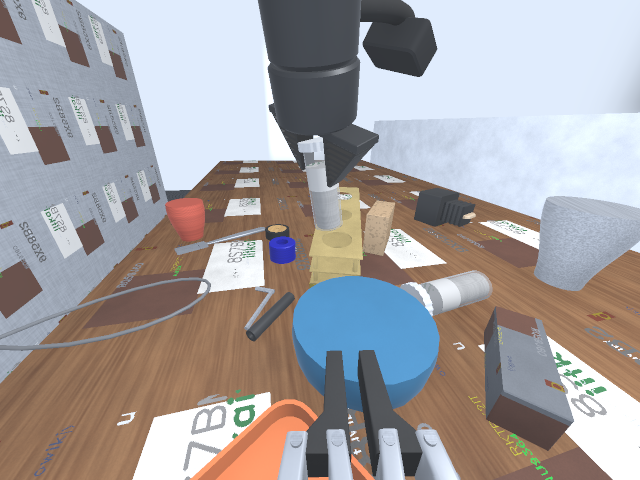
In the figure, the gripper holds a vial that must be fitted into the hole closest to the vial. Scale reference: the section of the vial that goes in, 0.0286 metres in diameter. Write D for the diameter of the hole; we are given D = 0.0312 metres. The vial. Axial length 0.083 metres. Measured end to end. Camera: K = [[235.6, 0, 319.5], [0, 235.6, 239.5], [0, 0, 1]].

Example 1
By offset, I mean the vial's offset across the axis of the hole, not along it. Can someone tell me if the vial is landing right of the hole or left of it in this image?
It's landing left of it.
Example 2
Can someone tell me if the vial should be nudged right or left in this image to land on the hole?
It should be nudged right.
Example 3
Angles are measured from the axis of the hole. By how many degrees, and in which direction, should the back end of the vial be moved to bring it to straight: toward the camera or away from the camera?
5°, toward the camera
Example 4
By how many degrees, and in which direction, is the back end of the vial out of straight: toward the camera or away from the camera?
5°, away from the camera
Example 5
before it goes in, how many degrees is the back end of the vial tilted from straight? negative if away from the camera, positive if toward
-5°
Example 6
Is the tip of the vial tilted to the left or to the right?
The tip is tilted to the right.
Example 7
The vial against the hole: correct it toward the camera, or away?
toward the camera
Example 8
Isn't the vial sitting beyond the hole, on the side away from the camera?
Yes
